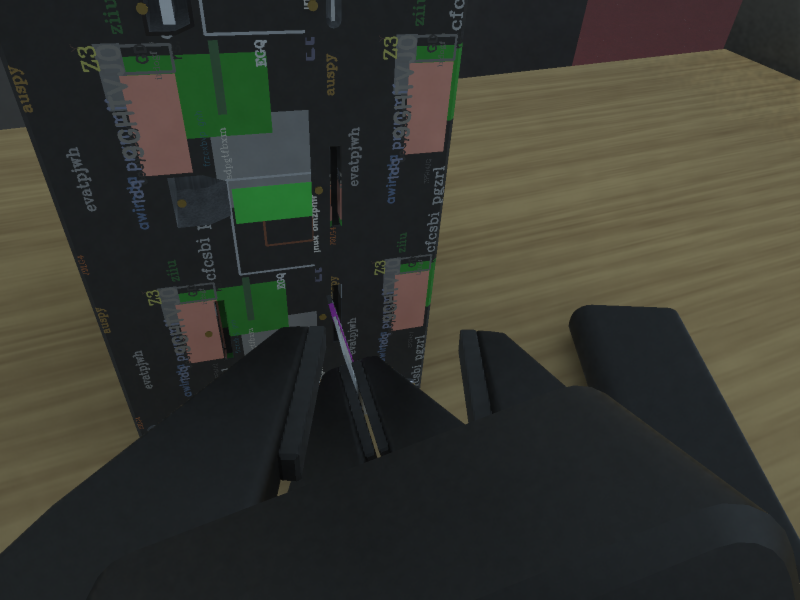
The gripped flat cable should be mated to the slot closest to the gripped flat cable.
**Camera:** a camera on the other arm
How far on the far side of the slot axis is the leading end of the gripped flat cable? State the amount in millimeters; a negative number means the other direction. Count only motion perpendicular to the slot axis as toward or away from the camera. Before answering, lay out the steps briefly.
Leading end at (338, 324), slot at (337, 314)
Gap along the axis ≈ 9.2 mm
Pushed straight in, it lands at (332, 303)
Its miss has a component of 12.4 px nearer to the camera
Scale that way ≈ 2.54 px/mm
Offset = 12.4 / 2.54 = 4.9 mm
Answer: -4.9
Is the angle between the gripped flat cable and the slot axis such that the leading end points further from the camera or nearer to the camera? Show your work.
Leading end at (338, 324)
20 mm back along its center line: (352, 371)
If it were straight, that would be at (355, 377)
The difference has a component of 6.4 px nearer to the camera
At about 2.62 px/mm, that's 6.4 / 2.62 = 2.4 mm
Its tail end leans asin(2.4 / 20) = 7° that way, so its leading end points further from the camera
Answer: Further
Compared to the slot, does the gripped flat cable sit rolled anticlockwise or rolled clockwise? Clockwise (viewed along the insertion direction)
Anticlockwise
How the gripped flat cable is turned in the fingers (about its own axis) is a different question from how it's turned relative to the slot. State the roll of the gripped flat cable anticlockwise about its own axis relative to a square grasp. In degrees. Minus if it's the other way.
0
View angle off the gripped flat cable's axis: 37°
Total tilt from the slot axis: 7°
